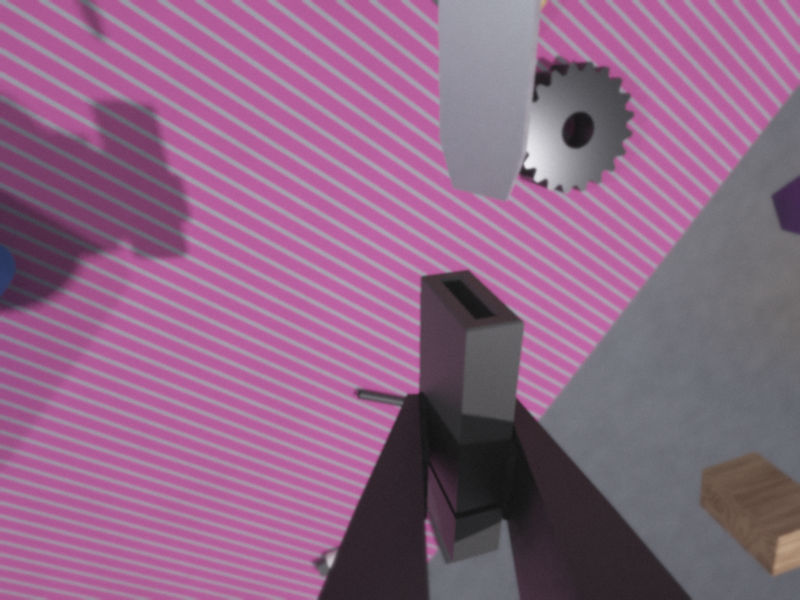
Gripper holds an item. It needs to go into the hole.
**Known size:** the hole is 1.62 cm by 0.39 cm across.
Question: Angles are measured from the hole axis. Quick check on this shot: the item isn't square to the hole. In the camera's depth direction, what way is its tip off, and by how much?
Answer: Away from the camera, 11°
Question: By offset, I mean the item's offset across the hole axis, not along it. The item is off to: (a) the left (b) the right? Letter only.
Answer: b
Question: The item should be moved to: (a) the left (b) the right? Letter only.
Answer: a
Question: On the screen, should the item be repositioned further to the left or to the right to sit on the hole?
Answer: It should be repositioned further to the left.
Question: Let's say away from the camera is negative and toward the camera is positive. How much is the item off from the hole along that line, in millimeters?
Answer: +2 mm
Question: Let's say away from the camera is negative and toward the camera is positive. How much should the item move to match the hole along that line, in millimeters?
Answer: -2 mm
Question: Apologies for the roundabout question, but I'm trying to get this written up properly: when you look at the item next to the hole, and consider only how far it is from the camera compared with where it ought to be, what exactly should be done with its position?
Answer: Move it farther from the camera
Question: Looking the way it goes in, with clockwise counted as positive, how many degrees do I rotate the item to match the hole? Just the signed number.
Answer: +37
